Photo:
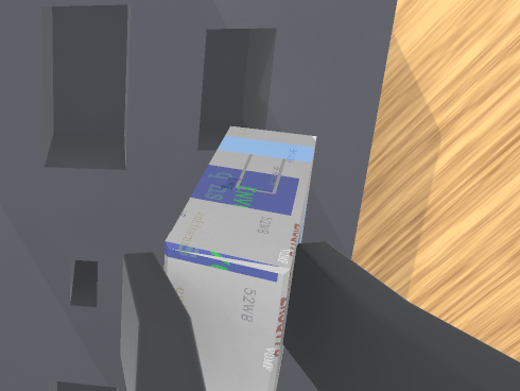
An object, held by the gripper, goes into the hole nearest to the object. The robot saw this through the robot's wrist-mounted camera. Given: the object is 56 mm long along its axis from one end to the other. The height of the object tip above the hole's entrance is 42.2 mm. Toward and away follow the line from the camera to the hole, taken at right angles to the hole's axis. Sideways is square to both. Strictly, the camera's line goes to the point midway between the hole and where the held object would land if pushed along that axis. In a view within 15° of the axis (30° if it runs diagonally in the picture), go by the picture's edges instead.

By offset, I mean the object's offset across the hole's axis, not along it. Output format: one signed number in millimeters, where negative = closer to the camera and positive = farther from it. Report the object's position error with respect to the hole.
11.5

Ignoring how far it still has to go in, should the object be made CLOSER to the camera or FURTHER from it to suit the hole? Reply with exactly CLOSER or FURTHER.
CLOSER

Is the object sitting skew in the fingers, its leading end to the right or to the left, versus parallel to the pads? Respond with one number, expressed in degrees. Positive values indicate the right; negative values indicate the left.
33

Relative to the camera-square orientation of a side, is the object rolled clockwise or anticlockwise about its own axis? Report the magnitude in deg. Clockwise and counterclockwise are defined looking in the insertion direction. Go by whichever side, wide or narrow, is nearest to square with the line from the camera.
Anticlockwise, 9 degrees

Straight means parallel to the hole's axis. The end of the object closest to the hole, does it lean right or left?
It leans right.

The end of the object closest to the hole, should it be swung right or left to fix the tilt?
It should be swung left.

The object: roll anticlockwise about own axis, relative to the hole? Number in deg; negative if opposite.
0
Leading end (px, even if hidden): (264, 202)
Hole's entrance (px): (235, 91)
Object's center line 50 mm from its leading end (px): (221, 334)
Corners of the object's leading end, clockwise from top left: (234, 128), (312, 137), (293, 274), (222, 258)
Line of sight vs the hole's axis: 19 degrees
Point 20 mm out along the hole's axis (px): (250, 114)
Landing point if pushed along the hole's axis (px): (230, 136)
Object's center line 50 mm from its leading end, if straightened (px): (341, 354)
